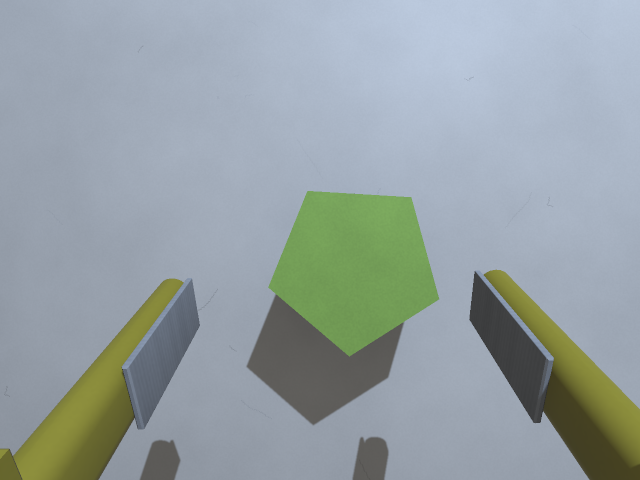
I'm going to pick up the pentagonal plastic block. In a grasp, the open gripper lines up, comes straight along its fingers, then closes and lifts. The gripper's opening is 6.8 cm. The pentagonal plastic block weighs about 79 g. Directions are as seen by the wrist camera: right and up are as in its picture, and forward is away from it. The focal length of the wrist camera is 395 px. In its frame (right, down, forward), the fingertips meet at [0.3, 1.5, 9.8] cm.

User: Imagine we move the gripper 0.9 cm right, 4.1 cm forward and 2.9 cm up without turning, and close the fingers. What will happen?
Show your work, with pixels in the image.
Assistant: Open fingertips: [258, 201] and [452, 195]
Their height above the table: 3.5 cm
Way in: clear.
The fingers overlap it by 1.1 cm from their tips.
Width at the pads: 4.1 cm
Once gripped, the pads press on it about 20° from head-on.
Weight: about 79 g
Center of mass: [351, 266]
The pads can hold that.
Answer: It's held firmly, and lifts cleanly.
